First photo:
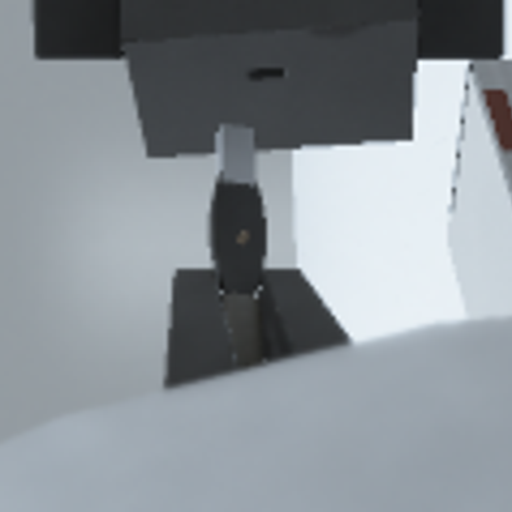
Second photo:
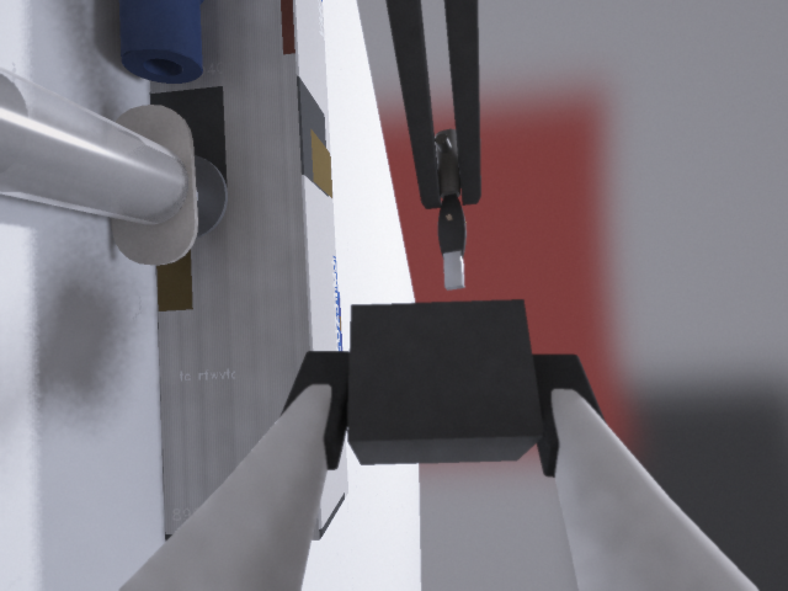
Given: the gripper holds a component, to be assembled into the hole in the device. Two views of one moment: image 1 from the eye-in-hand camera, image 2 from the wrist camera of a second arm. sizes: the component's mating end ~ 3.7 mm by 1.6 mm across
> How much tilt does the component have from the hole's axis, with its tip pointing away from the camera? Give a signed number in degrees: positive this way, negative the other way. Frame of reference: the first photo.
+4.5

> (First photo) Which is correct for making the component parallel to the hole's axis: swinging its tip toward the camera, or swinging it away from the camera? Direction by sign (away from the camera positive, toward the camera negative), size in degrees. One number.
-4.5

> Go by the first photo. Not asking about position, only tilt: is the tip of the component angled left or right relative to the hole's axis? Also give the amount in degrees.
Right, 1.4°

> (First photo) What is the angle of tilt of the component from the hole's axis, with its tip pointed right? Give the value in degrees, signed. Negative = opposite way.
+1.4

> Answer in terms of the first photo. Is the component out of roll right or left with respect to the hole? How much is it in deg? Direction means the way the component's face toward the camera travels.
Unclear from this view: probably between 2.0° left and 35.0° right. I'd look again from closer, or from another side.

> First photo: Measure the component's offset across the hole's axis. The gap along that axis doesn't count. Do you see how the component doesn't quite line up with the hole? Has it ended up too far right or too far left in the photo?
It's ended up too far left.

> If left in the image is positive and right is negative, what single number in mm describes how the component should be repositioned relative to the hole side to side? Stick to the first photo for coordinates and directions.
-4 mm

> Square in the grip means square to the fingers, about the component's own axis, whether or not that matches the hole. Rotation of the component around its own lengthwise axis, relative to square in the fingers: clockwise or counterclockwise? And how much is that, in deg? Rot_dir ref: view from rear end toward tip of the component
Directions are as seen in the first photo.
Can't tell exactly from this view: somewhere between 25.0° clockwise and 12.0° counterclockwise. I'd look again from closer, or from another side.

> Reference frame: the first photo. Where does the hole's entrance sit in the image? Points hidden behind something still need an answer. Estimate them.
(267,74)

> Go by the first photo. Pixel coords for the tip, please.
(236,129)

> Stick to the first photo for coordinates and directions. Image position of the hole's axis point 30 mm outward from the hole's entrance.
(282,320)

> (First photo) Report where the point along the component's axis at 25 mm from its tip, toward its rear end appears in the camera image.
(239,331)

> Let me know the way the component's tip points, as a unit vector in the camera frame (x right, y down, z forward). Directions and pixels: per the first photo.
[0.03, -0.81, 0.59]

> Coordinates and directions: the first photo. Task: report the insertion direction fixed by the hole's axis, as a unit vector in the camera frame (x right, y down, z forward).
[0.00, -0.85, 0.52]

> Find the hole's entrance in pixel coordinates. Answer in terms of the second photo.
(438,319)

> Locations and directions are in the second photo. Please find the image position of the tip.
(454,287)

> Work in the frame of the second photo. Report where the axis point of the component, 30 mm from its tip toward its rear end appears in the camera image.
(448,163)

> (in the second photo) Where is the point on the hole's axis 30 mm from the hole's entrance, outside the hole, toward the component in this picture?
(430,194)

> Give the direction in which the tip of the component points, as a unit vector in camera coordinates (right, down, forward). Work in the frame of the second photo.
[0.00, 0.92, -0.39]

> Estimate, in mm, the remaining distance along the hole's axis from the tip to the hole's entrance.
7 mm

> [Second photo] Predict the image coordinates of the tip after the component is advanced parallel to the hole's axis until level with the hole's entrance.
(457,319)

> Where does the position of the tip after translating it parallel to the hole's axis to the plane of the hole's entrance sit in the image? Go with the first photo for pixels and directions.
(233,77)

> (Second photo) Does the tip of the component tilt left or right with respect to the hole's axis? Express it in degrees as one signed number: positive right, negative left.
-1.7

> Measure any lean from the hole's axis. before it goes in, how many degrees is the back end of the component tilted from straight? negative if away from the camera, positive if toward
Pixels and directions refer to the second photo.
+4.4°

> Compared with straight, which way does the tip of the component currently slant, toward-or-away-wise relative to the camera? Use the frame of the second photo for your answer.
Away from the camera
